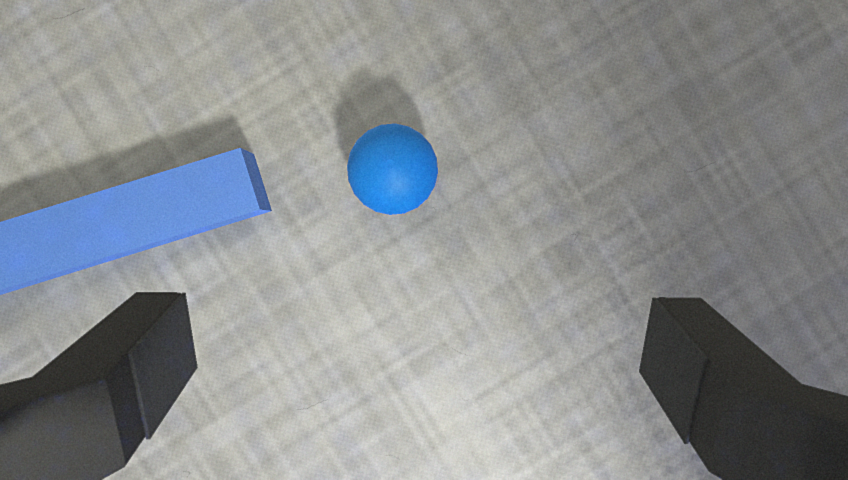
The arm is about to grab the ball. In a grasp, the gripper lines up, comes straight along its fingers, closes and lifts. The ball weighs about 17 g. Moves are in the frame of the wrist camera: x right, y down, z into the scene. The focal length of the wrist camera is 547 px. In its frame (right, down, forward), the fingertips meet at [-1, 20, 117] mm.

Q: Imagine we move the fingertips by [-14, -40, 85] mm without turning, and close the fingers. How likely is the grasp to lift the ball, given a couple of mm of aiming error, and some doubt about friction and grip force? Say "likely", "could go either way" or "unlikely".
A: unlikely

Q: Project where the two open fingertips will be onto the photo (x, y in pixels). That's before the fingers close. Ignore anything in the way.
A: [252, 183] and [514, 186]

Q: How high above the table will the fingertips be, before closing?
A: 44 mm

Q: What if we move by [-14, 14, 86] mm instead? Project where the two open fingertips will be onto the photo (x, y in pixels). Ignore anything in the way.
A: [252, 330] and [513, 333]

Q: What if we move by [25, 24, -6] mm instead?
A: [305, 452] and [781, 456]

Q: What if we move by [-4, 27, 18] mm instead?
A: [207, 429] and [601, 432]

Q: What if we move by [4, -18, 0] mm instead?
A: [210, 248] and [663, 253]

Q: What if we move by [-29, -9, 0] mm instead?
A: [56, 287] and [510, 292]

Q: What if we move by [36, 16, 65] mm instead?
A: [382, 347] and [673, 350]

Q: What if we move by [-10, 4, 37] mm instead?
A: [211, 323] and [555, 326]
